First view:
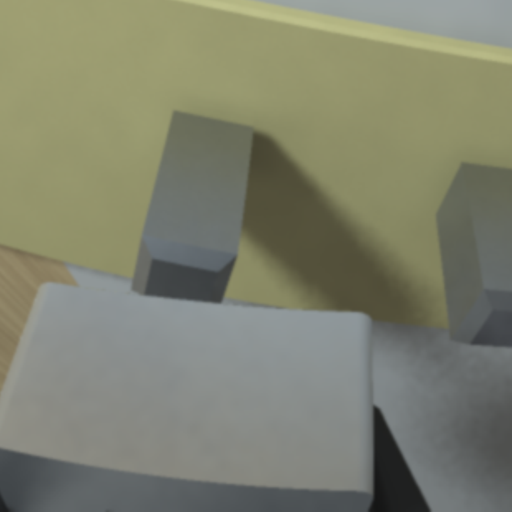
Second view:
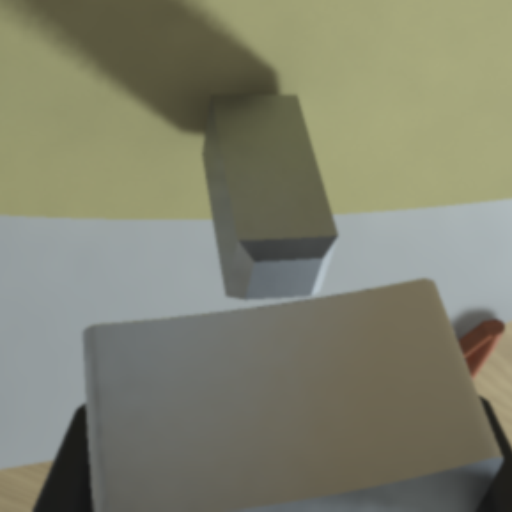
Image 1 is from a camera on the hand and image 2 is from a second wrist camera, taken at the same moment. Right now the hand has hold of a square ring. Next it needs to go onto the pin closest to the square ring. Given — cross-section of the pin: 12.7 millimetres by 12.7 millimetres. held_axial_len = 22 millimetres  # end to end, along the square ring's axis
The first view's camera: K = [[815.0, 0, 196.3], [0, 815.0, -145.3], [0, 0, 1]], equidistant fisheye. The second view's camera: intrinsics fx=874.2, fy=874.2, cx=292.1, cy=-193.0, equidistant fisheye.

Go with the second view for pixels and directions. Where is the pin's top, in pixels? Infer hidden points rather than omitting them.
(283, 279)
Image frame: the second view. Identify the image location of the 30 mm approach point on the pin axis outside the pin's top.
(335, 491)
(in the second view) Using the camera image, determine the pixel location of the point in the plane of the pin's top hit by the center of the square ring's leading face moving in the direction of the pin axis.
(244, 281)
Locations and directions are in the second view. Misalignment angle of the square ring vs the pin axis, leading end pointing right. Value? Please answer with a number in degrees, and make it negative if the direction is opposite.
0
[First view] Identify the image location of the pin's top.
(180, 284)
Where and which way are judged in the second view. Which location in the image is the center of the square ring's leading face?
(265, 383)
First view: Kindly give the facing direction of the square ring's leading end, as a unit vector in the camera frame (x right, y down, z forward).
[0.13, -0.36, 0.92]
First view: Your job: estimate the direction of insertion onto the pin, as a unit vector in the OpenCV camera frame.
[0.13, -0.36, 0.92]
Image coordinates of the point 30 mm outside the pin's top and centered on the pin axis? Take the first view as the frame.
(139, 480)
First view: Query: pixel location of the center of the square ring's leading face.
(202, 384)
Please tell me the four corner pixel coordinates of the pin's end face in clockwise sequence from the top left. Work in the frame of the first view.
(152, 258), (218, 272), (206, 308), (143, 295)
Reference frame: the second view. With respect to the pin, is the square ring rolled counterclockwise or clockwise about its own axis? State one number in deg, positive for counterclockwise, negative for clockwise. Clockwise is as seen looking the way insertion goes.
10
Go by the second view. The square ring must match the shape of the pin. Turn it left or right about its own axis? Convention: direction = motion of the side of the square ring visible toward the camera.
Right
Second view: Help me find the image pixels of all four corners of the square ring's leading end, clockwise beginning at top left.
(79, 323), (436, 273), (403, 416), (129, 457)
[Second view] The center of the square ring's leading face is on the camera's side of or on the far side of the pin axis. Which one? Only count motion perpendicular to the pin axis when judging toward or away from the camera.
Camera's side
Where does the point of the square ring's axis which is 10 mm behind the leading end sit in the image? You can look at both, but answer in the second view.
(281, 458)
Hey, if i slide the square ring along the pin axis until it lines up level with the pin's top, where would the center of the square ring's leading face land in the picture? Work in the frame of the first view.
(216, 292)
